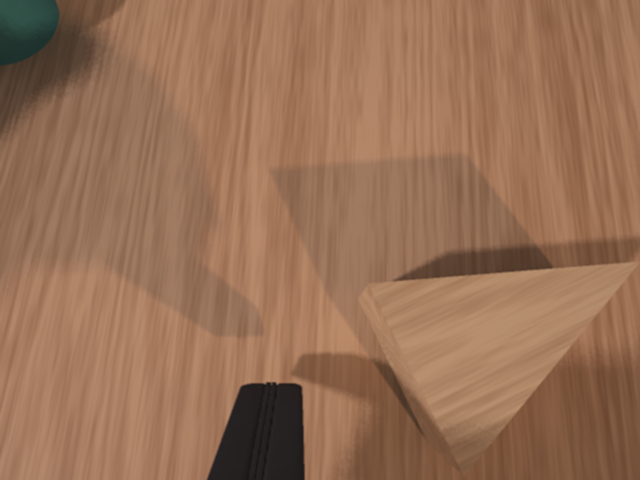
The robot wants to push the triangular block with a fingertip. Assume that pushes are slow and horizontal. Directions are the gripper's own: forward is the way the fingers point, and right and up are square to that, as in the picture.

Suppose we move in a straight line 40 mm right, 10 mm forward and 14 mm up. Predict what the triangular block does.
It slides, and turns clockwise by about 15° (seen from above).

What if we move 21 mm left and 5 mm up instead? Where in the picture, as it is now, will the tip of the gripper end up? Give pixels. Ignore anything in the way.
(192, 374)
